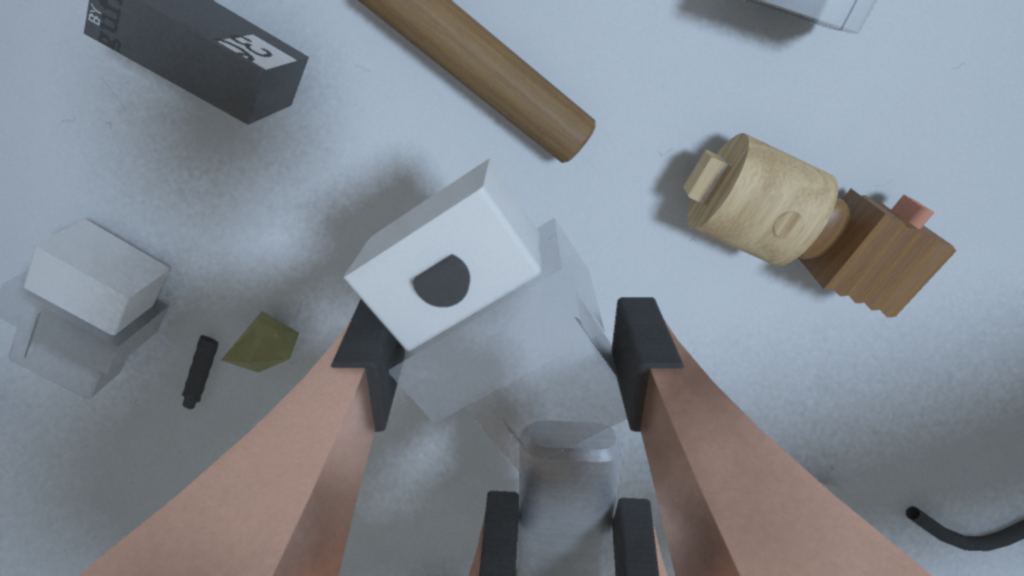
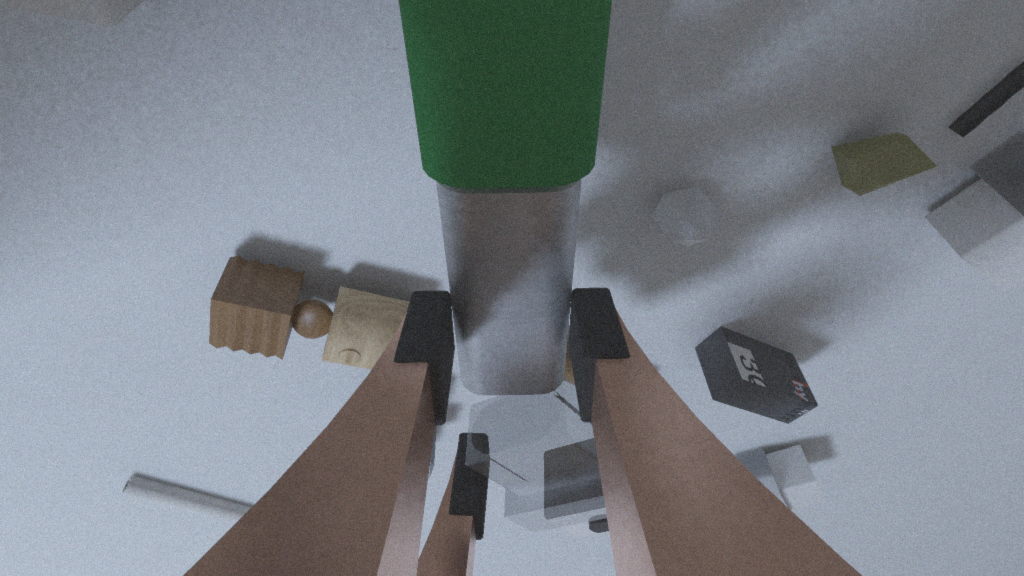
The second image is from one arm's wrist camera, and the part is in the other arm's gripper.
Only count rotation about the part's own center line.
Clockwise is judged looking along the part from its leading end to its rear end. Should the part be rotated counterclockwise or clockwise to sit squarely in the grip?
Clockwise

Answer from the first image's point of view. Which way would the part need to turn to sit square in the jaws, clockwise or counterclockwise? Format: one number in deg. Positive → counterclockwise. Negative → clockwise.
2
